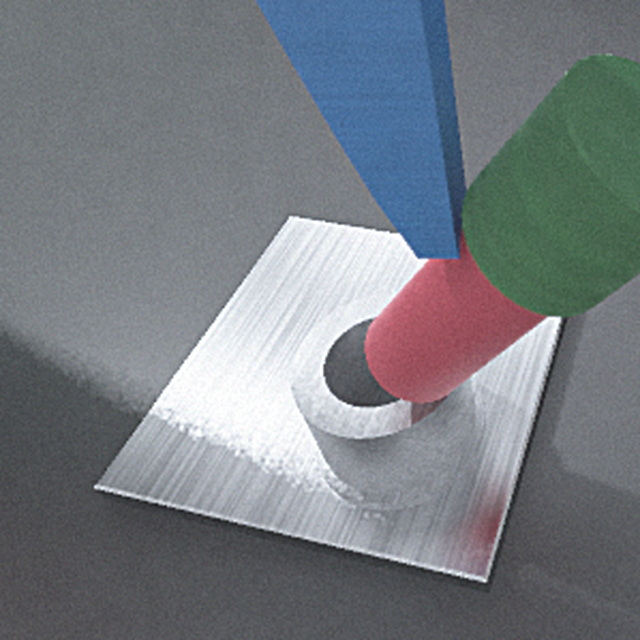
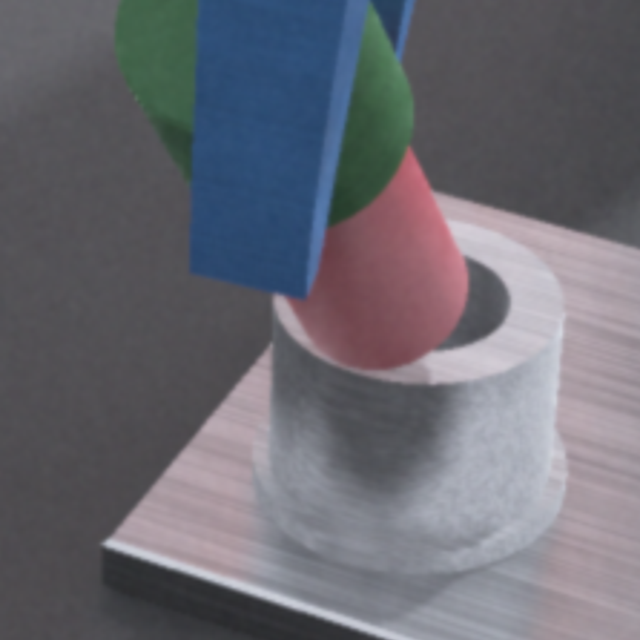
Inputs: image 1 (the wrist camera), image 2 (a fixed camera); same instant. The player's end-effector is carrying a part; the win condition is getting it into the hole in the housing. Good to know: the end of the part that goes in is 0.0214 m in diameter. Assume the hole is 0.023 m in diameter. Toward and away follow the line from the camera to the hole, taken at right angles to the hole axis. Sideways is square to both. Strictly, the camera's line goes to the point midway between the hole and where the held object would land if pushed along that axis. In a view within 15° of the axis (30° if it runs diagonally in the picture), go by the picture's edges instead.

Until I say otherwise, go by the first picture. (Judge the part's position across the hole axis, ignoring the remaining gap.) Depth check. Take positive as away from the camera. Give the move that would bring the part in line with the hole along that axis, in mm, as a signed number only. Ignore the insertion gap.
+6.6
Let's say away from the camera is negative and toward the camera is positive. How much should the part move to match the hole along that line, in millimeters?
-6.6 mm
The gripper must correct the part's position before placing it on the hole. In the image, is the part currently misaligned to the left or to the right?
To the right
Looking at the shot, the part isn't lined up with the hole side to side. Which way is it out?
Right
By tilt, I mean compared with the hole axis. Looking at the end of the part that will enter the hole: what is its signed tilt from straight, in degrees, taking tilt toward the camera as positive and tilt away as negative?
-22.4°
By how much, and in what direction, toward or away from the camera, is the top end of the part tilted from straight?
22.4° toward the camera
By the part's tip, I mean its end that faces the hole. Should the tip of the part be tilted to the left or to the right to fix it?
The tip should be tilted to the right.
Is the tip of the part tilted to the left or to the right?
The tip is tilted to the left.
